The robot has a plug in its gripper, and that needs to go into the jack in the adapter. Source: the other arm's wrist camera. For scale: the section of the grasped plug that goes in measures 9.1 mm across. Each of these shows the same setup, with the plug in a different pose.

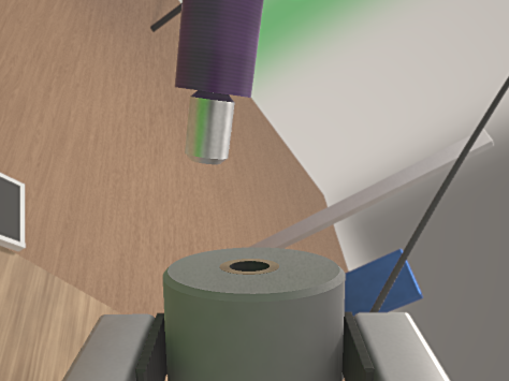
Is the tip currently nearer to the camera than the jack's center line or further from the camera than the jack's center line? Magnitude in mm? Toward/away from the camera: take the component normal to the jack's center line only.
Nearer, 6.4 mm

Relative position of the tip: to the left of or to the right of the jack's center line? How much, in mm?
Left, 9.2 mm

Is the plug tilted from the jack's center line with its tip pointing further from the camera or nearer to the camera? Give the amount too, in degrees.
Further, 5 deg
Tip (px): (205, 161)
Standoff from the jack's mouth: 24.6 mm

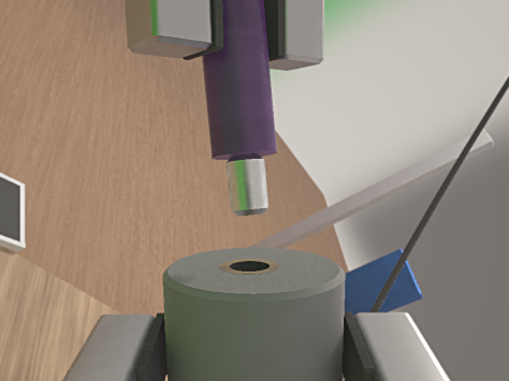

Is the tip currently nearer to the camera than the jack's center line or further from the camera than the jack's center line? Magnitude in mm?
Further, 3.9 mm

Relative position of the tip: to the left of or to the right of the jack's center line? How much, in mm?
Right, 0.3 mm

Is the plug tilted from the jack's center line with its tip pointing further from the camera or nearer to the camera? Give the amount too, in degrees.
Nearer, 8 deg
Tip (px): (250, 214)
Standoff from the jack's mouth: 11.5 mm
